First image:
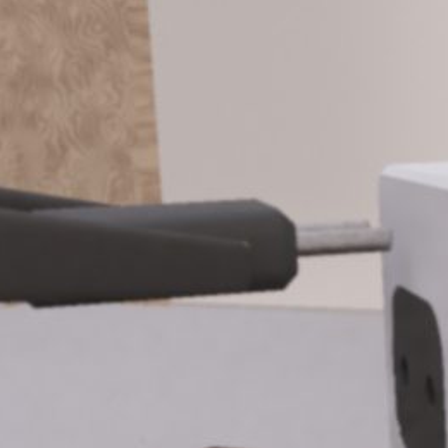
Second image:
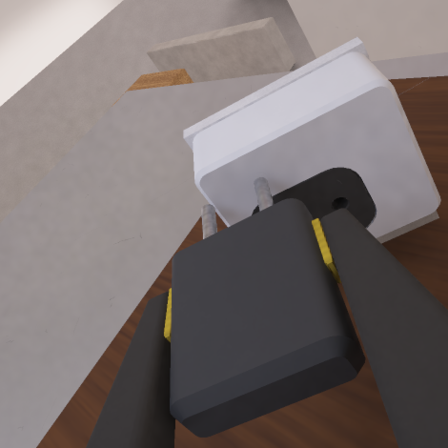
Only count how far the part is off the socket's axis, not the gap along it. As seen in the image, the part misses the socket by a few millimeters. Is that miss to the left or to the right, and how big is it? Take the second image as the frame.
To the left, 23 mm

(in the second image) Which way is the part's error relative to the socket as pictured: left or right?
Left

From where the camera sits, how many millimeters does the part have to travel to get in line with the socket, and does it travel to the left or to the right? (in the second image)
23 mm, to the right

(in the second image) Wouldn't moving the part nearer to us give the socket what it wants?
No

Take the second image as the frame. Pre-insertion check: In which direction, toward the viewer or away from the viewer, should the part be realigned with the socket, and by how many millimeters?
Away from the viewer, 19 mm

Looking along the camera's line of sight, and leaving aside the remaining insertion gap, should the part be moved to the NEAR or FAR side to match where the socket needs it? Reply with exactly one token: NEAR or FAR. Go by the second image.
FAR
